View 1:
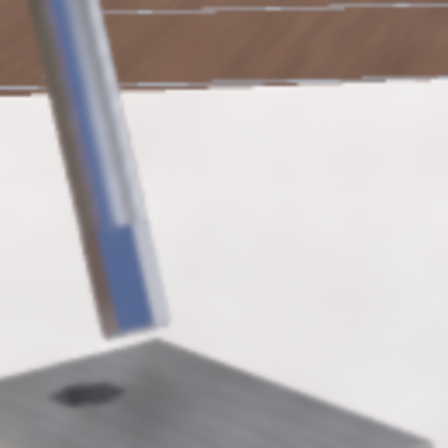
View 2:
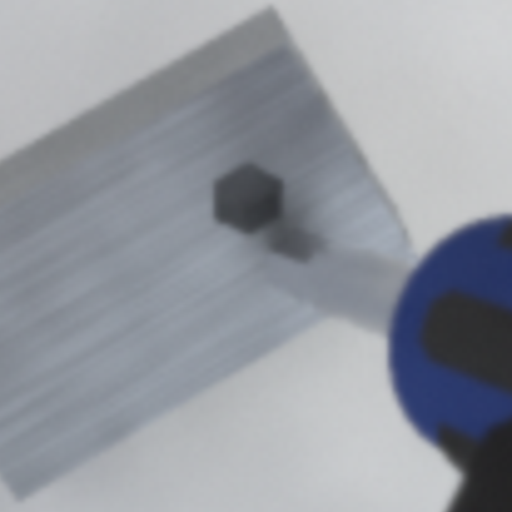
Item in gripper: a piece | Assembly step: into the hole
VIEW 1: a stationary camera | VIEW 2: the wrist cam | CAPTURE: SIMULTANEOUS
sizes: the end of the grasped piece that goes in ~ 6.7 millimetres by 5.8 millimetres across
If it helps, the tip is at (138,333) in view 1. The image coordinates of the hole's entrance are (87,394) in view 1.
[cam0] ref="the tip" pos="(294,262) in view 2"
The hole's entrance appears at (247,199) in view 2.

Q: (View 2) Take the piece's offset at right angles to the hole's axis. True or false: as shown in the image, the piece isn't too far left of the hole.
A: True

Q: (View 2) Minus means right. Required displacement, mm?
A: 3 mm

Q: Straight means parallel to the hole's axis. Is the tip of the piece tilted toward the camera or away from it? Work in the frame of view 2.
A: away

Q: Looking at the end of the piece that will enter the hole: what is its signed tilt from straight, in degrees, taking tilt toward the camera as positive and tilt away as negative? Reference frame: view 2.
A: -5°

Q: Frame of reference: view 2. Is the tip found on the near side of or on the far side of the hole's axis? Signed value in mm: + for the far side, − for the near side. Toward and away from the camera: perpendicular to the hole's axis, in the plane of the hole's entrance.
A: 6

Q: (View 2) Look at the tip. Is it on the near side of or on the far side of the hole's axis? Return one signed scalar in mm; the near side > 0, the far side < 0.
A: -6

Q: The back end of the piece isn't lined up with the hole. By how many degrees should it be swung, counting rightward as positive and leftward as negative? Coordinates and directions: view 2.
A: -20°

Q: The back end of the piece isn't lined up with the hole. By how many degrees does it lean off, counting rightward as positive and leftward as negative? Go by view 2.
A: +20°
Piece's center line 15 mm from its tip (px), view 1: (102,177)
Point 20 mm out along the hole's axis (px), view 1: (72,183)
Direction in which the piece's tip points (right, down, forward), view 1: [0.23, 0.96, -0.12]
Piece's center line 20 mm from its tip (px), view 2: (386,296)
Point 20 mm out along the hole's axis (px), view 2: (262,267)
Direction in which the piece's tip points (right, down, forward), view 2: [-0.55, -0.05, 0.83]
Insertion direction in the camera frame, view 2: [-0.26, -0.22, 0.94]
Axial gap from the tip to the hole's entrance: 4 mm
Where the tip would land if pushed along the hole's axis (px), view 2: (290,248)
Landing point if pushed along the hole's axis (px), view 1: (141,376)
